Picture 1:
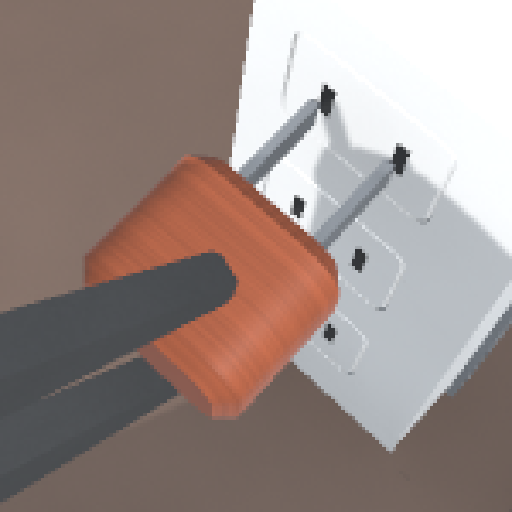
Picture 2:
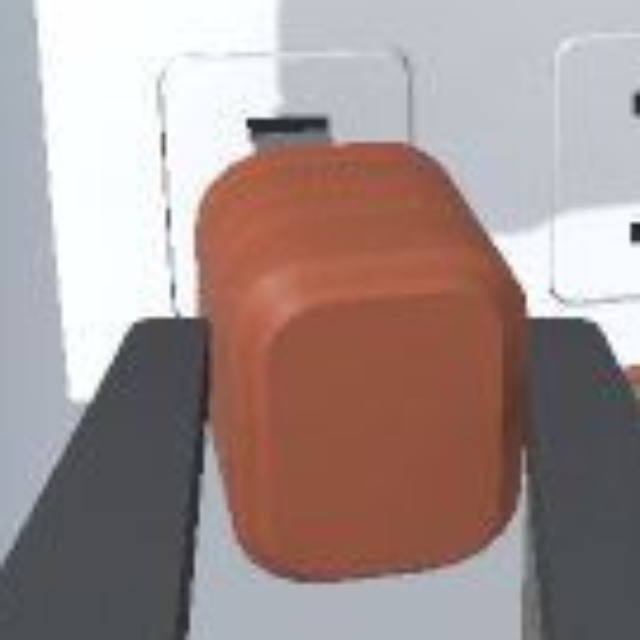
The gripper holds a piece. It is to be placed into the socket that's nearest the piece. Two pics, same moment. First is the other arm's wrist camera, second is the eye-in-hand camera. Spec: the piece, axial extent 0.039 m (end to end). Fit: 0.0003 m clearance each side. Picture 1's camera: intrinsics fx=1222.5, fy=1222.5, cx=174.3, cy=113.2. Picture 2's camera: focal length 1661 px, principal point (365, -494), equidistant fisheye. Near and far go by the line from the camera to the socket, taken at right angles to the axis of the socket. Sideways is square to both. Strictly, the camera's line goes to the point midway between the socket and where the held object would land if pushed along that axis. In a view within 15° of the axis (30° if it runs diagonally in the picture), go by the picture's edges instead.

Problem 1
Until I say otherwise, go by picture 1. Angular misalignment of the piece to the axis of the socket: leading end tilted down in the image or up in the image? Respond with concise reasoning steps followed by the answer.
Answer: Leading end at (351, 139)
30 mm back along its center line: (196, 300)
If it were straight, that would be at (193, 289)
The difference has a component of 9.3 px down in the image
At about 8.1 px/mm, that's 9.3 / 8.1 = 1.1 mm
Its rear end leans asin(1.1 / 30) = 2° that way, so its leading end points up in the image
Answer: Up

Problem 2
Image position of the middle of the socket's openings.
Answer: (362, 130)

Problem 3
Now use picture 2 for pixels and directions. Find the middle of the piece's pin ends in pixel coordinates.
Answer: (291, 206)

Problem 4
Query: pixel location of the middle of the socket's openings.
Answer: (291, 194)

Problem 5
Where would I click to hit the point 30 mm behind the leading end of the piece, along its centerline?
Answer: (359, 376)

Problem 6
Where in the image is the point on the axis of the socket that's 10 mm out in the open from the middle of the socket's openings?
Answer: (297, 245)

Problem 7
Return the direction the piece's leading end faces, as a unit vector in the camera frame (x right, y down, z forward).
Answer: [-0.20, 0.00, 0.98]

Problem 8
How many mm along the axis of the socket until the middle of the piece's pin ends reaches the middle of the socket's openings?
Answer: 2.2 mm

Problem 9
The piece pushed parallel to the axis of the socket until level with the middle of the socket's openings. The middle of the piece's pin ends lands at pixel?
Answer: (289, 195)

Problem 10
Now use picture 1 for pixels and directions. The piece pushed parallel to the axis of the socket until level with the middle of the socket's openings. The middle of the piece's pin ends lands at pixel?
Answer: (361, 129)
